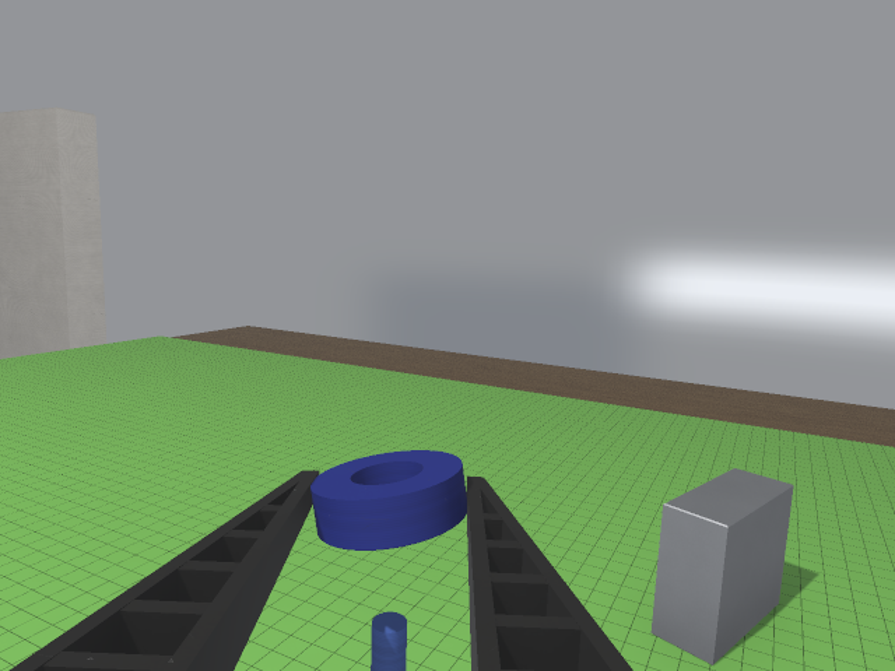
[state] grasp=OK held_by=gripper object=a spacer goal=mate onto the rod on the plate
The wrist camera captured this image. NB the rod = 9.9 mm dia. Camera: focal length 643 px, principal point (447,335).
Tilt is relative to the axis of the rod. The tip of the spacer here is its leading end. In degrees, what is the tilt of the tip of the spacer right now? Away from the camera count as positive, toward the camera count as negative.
-4.5°
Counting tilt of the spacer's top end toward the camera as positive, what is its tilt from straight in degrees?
-4.5°
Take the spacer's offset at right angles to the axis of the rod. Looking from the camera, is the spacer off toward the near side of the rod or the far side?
Near side
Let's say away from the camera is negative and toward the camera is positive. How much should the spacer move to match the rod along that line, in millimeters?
-1.7 mm
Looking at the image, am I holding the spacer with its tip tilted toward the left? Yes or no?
No
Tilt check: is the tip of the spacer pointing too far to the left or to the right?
right
